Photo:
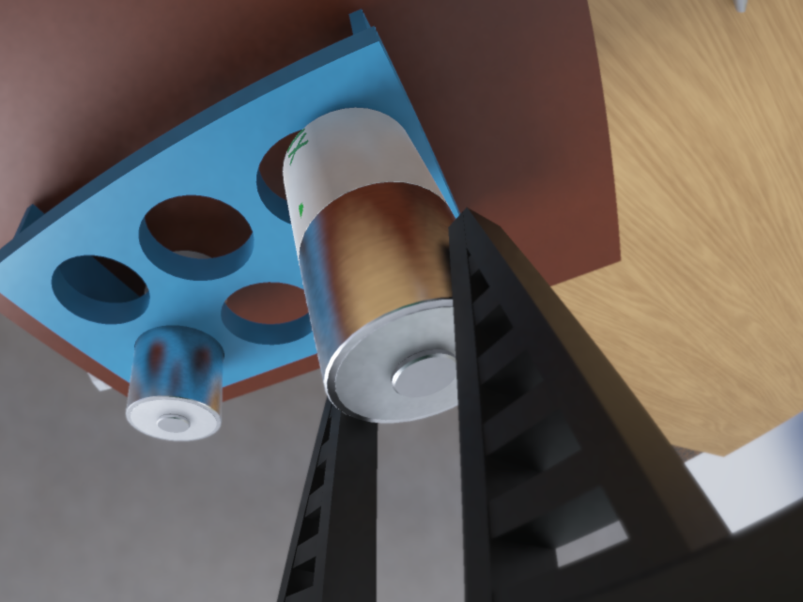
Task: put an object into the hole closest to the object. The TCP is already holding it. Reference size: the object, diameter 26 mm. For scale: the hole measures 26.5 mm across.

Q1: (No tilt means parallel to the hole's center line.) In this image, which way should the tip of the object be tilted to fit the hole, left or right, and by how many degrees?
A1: Right, 7 degrees
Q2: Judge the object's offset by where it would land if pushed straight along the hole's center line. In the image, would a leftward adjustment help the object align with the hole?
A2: Yes
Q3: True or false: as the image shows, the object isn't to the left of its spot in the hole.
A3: True
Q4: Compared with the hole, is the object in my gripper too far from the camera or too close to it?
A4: It's too close to the camera.
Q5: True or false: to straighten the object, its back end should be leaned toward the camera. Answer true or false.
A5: false
